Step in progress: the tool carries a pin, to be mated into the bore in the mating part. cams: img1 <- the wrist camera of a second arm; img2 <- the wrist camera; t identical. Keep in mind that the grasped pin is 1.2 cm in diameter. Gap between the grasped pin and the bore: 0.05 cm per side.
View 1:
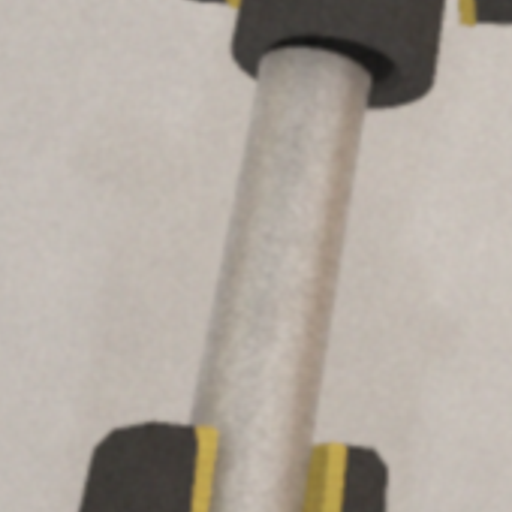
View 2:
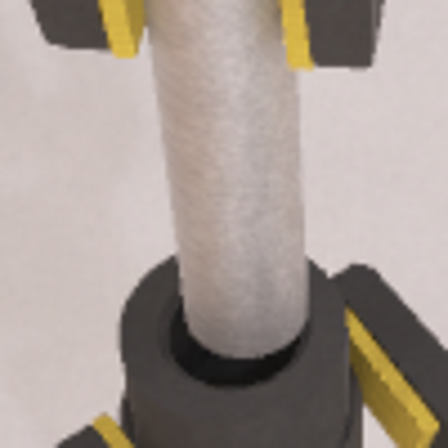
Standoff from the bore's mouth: 0 mm
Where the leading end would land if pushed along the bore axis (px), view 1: [316, 69]
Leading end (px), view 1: [315, 73]
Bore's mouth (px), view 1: [334, 67]
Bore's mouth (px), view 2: [234, 327]

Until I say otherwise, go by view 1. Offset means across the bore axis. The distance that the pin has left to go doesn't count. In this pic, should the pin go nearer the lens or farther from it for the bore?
Nearer

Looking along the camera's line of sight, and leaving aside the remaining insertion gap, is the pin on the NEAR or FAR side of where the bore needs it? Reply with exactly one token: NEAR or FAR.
FAR
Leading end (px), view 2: [246, 308]
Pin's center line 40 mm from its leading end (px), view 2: [221, 22]
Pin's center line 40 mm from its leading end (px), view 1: [250, 436]
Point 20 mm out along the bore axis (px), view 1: [304, 238]
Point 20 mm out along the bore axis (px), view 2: [222, 199]
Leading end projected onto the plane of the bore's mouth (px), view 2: [247, 310]
